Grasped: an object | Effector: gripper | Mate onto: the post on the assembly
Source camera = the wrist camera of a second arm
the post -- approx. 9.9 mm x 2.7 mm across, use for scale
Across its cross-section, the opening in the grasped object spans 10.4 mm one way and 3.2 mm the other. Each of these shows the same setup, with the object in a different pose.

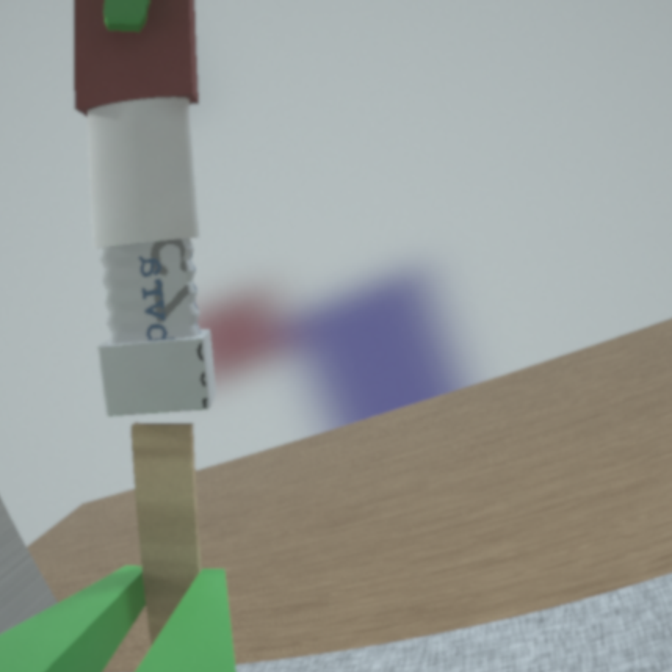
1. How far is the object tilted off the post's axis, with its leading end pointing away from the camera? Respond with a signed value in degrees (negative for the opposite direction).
5

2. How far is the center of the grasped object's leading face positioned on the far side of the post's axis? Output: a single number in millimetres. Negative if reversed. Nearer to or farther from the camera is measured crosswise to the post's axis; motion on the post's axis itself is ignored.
2.1
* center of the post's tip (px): [161, 424]
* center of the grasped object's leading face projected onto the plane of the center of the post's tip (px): [163, 421]

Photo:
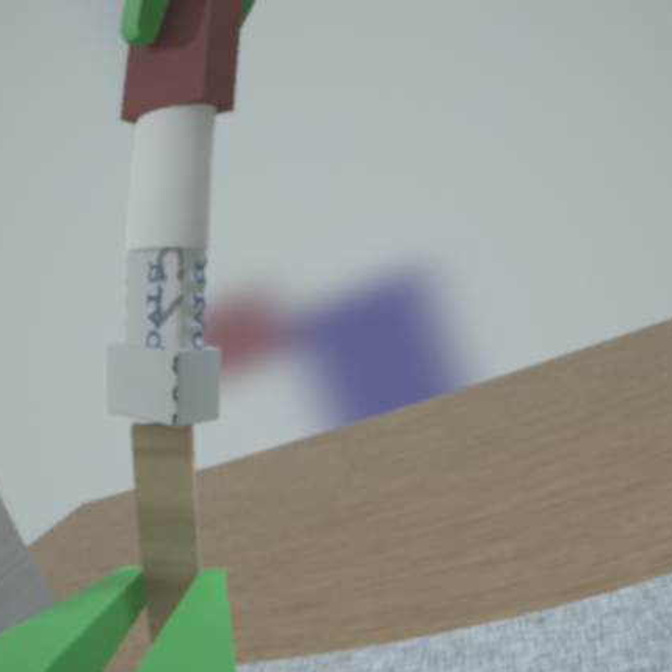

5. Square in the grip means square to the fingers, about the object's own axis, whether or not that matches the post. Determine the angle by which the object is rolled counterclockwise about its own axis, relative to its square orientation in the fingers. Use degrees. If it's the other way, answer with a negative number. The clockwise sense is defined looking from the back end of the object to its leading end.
13

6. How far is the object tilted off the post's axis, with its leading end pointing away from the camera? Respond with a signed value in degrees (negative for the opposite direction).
1

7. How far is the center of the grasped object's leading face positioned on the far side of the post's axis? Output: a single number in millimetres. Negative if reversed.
0.2
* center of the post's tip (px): [161, 424]
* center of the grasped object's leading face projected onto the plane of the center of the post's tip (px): [161, 423]

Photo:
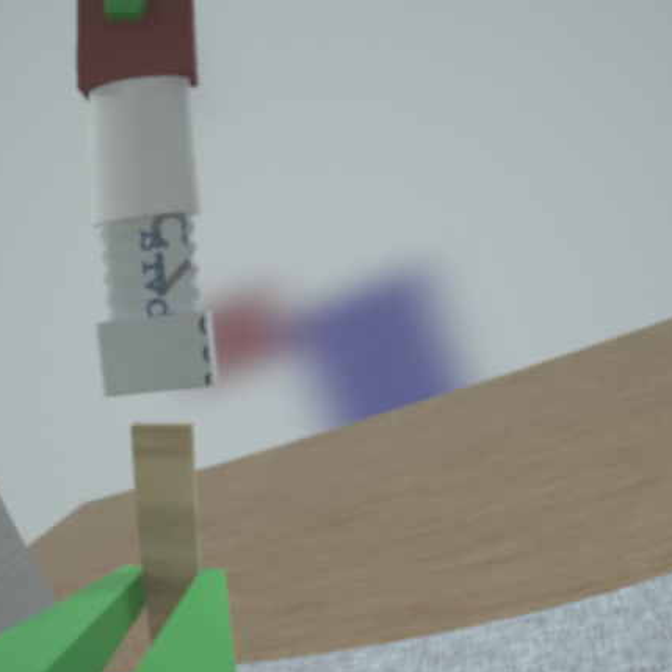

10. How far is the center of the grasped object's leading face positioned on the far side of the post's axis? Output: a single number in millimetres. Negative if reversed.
-2.2
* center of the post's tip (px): [161, 424]
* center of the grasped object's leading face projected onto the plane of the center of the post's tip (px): [164, 426]

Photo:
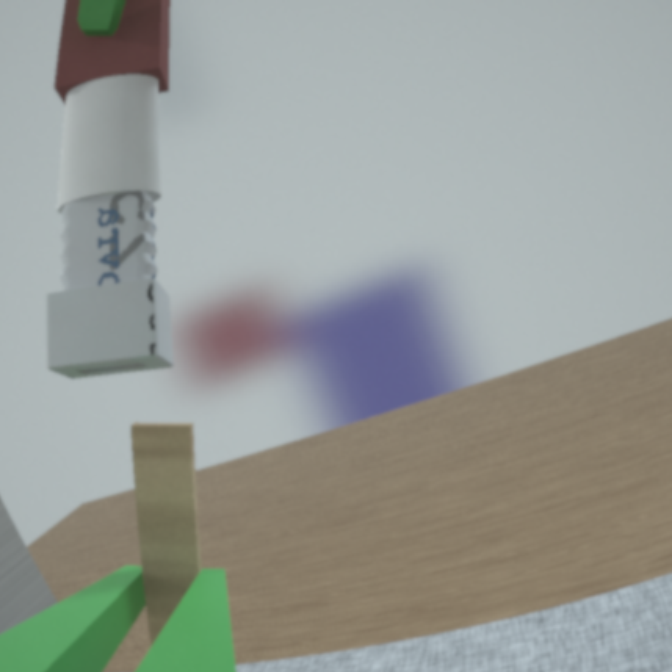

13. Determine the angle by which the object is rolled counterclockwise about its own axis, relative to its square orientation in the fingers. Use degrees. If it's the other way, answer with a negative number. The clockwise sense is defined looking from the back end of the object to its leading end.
1

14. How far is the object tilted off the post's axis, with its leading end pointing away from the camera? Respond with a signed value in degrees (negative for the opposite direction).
-15

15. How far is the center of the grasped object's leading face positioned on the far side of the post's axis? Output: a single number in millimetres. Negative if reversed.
-7.3
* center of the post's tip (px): [161, 424]
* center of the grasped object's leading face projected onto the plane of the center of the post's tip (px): [114, 435]

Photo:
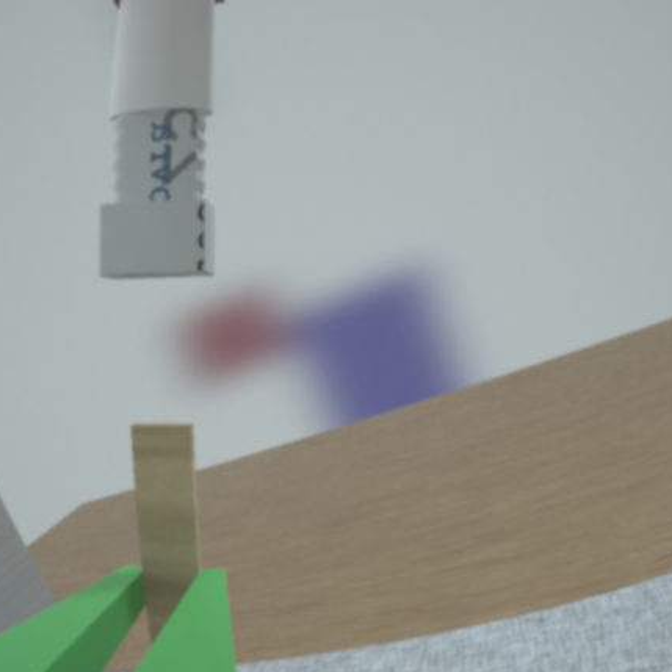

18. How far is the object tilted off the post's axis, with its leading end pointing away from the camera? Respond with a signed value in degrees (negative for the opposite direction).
0

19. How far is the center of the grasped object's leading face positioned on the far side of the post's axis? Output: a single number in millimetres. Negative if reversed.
0.0
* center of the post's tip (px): [161, 424]
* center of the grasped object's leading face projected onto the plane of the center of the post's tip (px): [161, 424]

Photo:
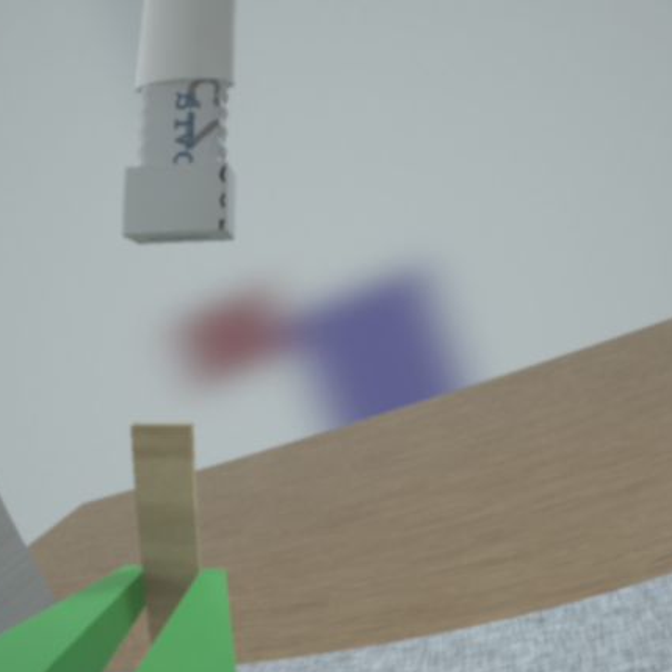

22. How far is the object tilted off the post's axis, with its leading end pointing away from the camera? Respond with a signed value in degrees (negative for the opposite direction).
-2

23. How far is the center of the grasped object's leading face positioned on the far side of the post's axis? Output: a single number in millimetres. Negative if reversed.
2.2
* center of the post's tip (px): [161, 424]
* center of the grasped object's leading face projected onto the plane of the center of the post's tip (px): [183, 420]
